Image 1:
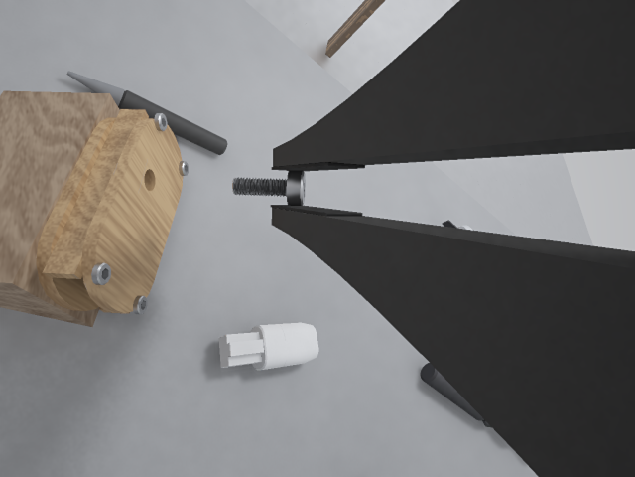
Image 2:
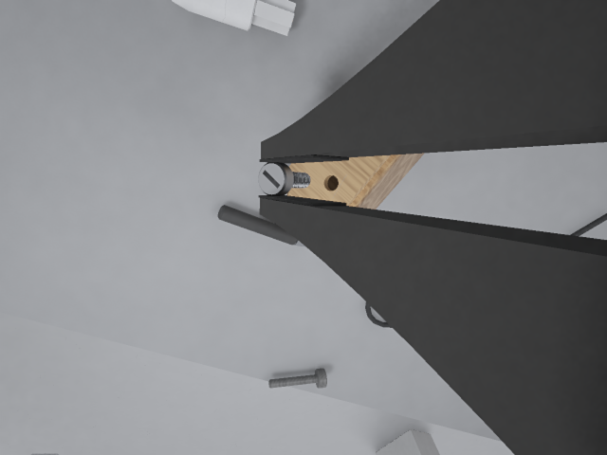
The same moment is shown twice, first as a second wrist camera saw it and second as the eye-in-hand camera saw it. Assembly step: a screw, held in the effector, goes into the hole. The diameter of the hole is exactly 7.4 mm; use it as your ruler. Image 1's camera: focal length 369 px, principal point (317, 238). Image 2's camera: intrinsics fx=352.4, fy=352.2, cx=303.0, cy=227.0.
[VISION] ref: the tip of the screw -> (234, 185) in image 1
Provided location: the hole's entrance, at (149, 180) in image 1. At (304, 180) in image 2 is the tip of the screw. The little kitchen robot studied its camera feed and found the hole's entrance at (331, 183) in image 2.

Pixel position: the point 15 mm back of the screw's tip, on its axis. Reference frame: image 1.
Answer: (280, 187)
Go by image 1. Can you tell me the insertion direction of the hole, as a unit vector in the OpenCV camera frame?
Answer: [-1.00, -0.04, 0.05]
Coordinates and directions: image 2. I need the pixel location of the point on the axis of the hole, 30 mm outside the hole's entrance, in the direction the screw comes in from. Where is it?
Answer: (299, 182)
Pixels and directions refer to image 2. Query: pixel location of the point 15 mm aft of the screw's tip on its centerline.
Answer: (283, 179)
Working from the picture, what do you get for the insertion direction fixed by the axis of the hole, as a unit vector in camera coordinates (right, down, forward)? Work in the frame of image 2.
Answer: [0.48, -0.10, 0.87]
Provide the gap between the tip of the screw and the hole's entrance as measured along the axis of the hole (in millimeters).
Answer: 29.4
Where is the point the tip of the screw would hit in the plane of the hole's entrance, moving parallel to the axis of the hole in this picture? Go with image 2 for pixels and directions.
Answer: (334, 181)
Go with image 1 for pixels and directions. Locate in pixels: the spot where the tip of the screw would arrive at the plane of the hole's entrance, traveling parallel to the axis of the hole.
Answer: (147, 182)
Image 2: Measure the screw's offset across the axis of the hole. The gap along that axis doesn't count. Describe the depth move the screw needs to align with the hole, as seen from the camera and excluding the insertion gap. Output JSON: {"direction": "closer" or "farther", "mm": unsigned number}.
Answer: {"direction": "farther", "mm": 1.9}
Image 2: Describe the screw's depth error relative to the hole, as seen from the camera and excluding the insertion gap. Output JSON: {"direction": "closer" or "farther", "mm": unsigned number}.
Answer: {"direction": "closer", "mm": 1.9}
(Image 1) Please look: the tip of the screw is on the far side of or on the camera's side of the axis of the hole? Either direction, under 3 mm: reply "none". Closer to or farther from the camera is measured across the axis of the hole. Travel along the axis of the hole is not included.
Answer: none
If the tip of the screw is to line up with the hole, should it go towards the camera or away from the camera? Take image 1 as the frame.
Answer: away
